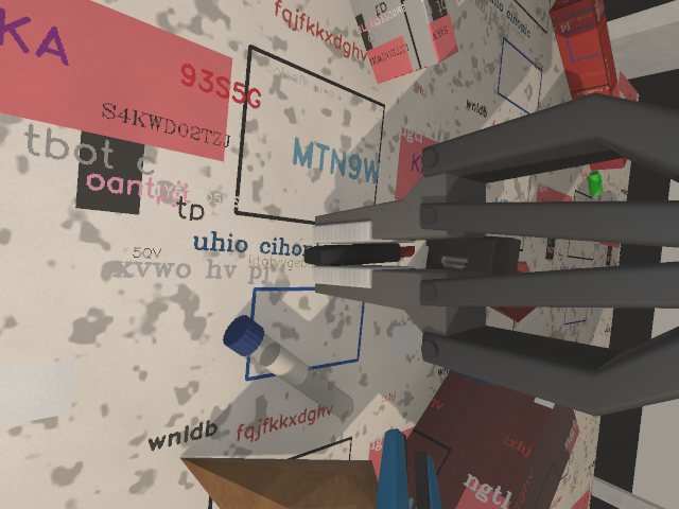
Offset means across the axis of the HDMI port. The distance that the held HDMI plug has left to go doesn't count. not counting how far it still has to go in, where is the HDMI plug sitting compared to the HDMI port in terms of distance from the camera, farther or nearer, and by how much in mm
nearer, 0.9 mm
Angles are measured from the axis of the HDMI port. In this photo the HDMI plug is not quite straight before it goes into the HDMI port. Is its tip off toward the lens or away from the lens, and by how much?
Toward the lens, 3°
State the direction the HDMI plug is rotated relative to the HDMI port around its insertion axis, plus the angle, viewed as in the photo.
counterclockwise, 5°
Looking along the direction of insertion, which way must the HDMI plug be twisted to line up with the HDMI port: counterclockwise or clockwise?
clockwise
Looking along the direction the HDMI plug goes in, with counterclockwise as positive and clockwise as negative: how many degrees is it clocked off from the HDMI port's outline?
5°
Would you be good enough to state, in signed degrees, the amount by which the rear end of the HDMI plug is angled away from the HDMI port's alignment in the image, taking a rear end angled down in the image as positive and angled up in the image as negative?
+10°
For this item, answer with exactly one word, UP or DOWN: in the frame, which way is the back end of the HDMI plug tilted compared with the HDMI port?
DOWN
